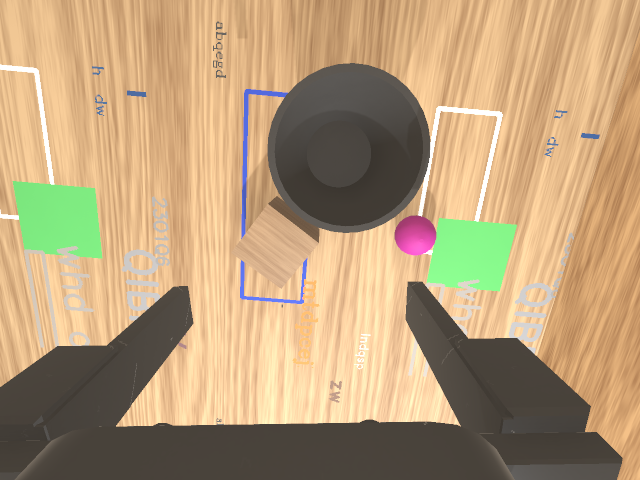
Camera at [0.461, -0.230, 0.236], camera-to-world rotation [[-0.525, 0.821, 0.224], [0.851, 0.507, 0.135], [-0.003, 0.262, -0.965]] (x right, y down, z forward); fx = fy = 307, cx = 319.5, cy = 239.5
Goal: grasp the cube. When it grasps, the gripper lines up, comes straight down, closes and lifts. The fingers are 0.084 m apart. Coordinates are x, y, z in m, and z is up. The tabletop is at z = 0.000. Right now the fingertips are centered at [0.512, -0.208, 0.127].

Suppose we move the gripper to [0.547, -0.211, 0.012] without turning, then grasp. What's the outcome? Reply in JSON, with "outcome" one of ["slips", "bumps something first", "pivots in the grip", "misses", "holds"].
{"outcome": "slips"}

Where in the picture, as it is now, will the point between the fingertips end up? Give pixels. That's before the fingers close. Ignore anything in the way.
[282, 267]

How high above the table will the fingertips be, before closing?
0.012 m

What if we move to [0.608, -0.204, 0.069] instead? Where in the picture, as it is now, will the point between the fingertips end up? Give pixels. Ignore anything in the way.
[235, 378]

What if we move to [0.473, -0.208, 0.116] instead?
[351, 212]

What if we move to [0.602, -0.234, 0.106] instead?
[169, 395]

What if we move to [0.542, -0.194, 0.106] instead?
[294, 344]

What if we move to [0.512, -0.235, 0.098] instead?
[254, 246]

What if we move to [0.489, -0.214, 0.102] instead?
[316, 231]

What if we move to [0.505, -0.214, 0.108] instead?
[298, 263]

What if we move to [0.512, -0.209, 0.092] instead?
[301, 269]
